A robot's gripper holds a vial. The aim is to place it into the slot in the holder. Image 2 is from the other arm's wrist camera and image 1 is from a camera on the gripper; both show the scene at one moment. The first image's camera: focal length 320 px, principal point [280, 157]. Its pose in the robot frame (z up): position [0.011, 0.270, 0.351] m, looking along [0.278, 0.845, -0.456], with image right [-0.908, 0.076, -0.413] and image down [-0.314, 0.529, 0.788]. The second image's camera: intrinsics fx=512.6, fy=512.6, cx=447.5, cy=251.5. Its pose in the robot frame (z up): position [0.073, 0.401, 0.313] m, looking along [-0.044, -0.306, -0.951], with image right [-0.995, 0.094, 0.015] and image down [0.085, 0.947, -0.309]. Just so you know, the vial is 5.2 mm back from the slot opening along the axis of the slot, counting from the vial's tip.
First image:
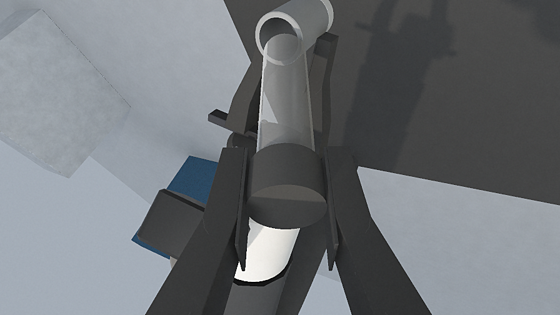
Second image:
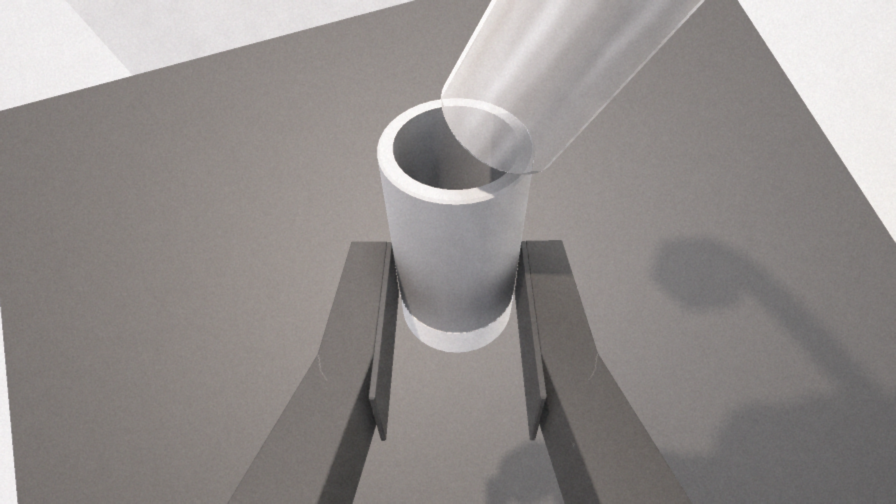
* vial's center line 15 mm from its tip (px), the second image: [560, 39]
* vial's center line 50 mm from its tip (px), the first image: [285, 132]
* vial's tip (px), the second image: [498, 125]
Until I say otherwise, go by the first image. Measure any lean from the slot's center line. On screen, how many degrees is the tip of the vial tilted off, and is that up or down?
10°, up
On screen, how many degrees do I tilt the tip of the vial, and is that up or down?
10°, down
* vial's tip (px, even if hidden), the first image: [284, 52]
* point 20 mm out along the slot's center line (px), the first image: [257, 55]
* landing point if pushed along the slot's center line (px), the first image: [289, 48]
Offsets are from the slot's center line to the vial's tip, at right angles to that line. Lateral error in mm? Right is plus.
5.5 mm
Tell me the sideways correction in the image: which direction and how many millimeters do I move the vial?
Left, 5.5 mm
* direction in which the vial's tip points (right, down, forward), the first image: [0.00, -0.75, 0.67]
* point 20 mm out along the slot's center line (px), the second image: [454, 13]
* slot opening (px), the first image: [278, 40]
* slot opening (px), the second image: [455, 144]
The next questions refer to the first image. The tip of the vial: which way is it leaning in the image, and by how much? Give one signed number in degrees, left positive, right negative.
24°
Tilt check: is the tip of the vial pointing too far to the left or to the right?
left
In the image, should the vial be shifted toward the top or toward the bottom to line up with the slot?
Toward the top
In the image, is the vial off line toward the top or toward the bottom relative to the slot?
Toward the bottom
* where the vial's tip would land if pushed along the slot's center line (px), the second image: [495, 153]
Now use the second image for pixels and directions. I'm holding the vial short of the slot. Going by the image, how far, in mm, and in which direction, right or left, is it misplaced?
6.0 mm, right
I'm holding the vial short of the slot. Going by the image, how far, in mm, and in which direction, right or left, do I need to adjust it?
6.0 mm, left
